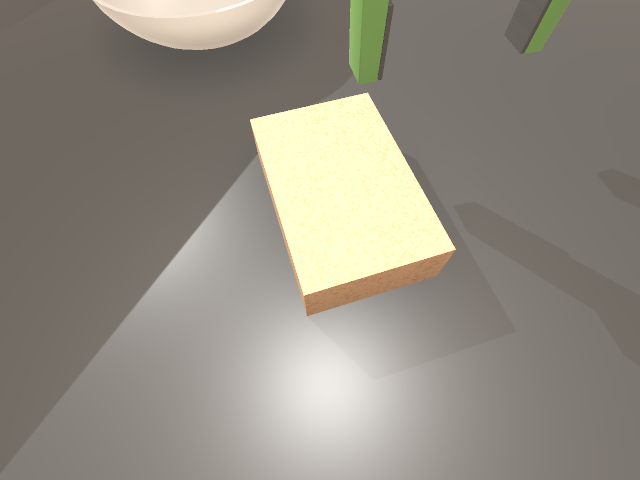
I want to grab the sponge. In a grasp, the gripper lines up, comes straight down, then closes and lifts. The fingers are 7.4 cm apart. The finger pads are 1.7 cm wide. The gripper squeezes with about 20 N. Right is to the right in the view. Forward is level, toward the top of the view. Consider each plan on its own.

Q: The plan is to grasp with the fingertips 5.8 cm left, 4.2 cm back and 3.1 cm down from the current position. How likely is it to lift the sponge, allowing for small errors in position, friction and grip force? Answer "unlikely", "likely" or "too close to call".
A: too close to call

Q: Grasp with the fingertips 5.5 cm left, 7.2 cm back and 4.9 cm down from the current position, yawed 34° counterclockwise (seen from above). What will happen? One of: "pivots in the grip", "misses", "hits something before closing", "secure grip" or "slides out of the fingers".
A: hits something before closing

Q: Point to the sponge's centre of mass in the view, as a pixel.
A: (339, 194)

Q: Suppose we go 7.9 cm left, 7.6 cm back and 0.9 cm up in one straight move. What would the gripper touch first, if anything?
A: Nothing

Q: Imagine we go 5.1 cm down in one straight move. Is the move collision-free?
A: No.
